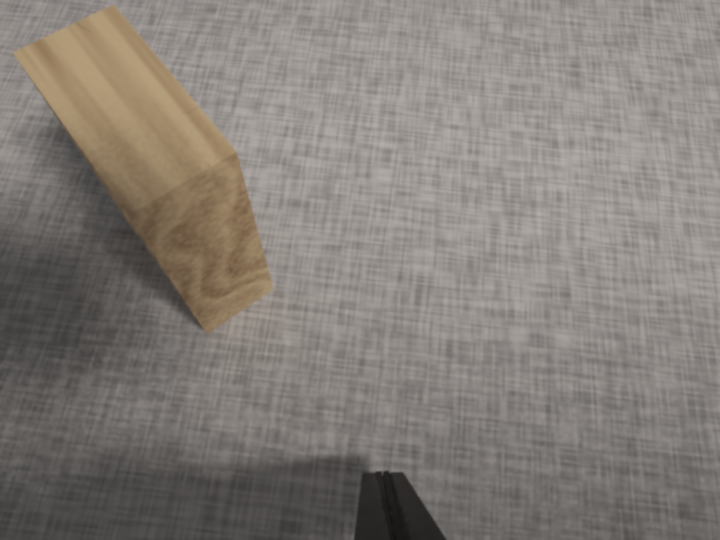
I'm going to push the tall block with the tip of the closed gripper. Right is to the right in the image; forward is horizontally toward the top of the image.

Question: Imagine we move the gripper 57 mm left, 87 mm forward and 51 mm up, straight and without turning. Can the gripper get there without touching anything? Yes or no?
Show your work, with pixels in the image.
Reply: Path of the gripper's tip: [382, 493] to [132, 52]
Height above the table: 14 mm to 65 mm
After 67 mm, a finger hits the tall block at [221, 224].
Answer: No

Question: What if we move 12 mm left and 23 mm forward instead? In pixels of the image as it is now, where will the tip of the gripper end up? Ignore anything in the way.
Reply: [332, 397]

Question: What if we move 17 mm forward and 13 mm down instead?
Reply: [378, 430]

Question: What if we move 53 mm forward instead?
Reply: [379, 289]

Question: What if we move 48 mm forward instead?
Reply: [379, 305]

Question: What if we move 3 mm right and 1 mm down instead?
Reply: [395, 493]
